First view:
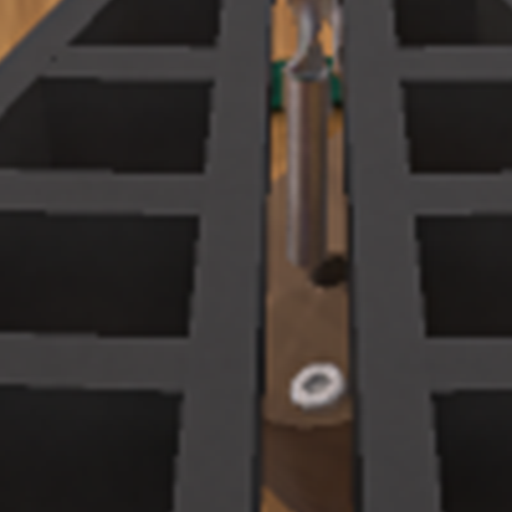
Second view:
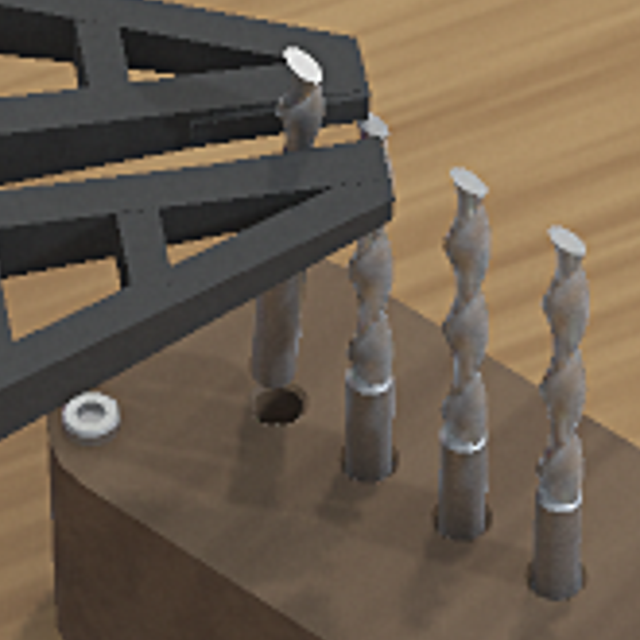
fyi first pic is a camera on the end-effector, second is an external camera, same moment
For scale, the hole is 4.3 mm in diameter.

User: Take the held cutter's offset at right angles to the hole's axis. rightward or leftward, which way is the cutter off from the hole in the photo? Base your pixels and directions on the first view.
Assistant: leftward
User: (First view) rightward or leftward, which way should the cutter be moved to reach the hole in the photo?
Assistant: rightward
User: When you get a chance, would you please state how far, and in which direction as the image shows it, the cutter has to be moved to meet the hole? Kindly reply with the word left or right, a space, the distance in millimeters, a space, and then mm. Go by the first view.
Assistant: right 1.5 mm
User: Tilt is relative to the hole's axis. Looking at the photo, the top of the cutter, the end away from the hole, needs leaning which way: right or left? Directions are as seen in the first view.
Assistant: left
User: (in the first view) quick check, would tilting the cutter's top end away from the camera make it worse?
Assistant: no
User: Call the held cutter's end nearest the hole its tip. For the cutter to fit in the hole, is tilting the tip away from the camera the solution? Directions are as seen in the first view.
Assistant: No
